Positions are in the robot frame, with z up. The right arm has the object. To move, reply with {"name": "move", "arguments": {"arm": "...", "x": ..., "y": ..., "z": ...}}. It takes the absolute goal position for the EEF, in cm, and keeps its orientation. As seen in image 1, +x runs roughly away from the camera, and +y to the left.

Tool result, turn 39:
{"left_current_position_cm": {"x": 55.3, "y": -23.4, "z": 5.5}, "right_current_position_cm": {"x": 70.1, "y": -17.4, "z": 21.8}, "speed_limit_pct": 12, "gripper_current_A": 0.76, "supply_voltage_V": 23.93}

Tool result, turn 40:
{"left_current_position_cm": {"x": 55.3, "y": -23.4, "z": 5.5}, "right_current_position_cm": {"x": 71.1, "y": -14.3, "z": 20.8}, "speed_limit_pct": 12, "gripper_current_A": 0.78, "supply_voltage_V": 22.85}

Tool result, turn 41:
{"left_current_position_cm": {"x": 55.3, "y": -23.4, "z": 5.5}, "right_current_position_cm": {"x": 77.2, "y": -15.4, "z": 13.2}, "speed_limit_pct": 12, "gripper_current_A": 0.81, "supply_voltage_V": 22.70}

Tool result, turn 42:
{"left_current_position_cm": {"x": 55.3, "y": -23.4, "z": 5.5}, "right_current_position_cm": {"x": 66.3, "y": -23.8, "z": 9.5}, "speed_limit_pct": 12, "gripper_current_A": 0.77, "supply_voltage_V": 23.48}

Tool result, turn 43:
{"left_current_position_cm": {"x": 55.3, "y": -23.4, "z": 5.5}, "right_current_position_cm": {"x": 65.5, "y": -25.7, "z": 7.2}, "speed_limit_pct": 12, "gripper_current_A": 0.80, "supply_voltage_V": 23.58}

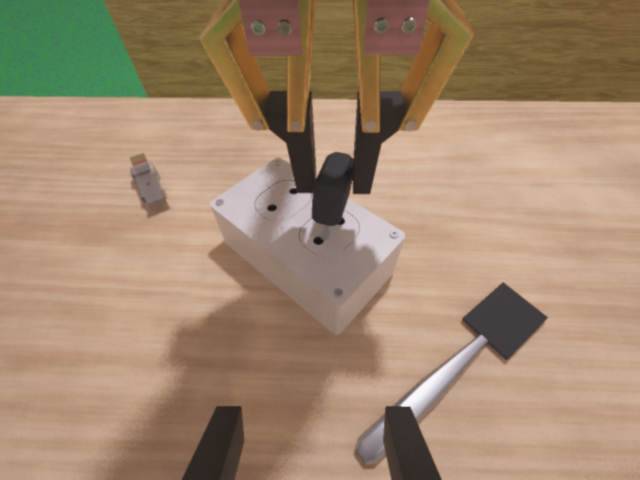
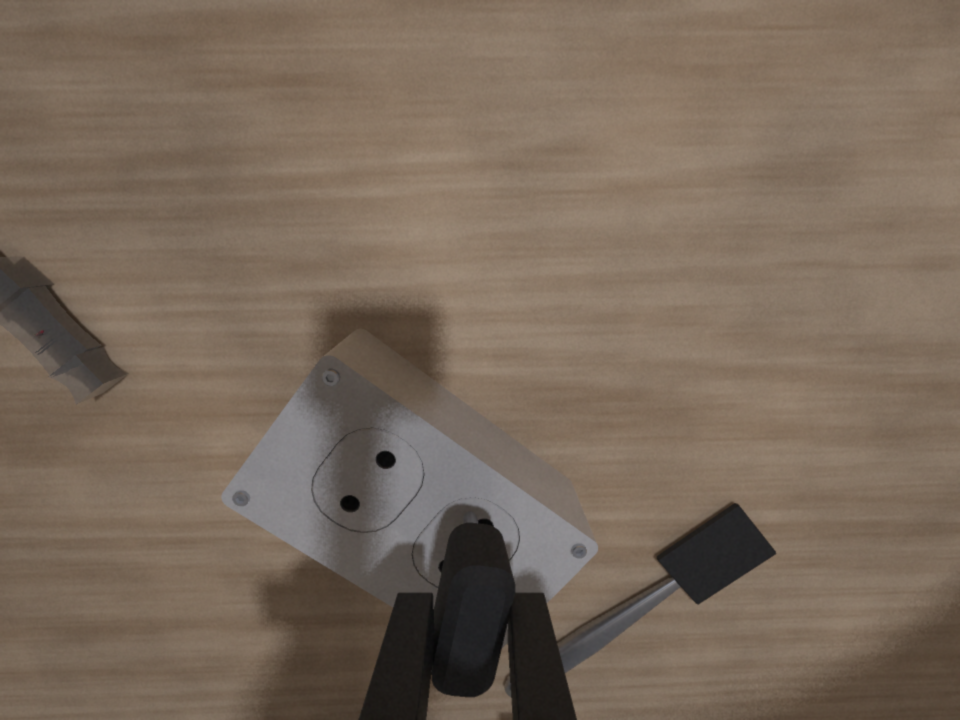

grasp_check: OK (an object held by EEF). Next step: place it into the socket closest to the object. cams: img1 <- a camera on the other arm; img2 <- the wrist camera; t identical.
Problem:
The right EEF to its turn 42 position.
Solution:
{"name": "move", "arguments": {"arm": "right", "x": 66.3, "y": -23.8, "z": 9.5}}
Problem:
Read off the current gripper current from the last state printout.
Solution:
0.80 A
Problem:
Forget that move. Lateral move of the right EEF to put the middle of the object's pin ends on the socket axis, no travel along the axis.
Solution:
{"name": "move", "arguments": {"arm": "right", "x": 65.3, "y": -25.7, "z": 7.2}}
